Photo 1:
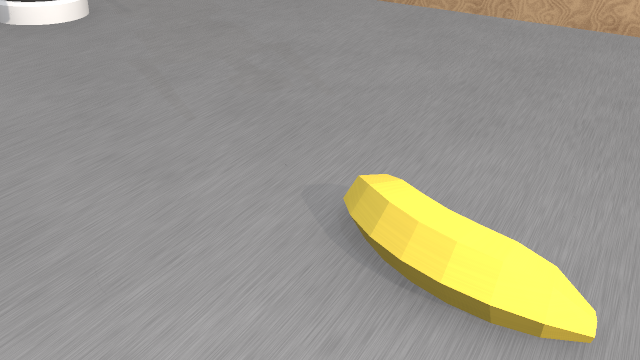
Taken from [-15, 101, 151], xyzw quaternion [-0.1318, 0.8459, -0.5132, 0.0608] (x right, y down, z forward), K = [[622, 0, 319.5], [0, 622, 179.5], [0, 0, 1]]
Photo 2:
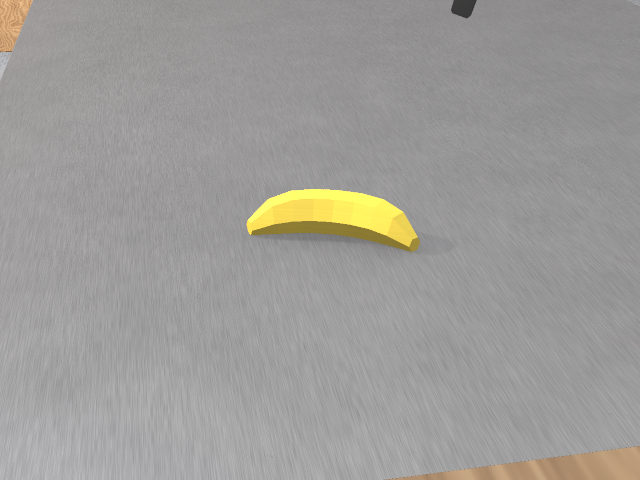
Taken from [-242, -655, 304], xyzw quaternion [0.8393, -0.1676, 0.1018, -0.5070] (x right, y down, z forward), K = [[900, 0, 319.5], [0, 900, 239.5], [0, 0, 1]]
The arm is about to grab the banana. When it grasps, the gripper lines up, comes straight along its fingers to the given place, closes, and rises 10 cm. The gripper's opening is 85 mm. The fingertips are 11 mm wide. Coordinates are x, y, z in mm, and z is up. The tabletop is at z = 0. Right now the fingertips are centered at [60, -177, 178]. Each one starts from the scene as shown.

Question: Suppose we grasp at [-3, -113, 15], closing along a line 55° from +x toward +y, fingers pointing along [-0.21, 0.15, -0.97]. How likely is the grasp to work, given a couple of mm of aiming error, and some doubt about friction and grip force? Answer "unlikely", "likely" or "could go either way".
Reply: could go either way

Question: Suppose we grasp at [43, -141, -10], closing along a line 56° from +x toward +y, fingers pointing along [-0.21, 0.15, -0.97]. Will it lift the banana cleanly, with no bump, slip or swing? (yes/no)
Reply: no

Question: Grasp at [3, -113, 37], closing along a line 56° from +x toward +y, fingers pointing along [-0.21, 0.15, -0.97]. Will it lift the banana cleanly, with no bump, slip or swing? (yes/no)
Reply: no

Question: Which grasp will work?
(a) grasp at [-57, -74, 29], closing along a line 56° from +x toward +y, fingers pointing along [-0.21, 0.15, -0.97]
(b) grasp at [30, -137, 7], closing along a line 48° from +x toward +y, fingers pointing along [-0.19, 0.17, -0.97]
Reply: (b)
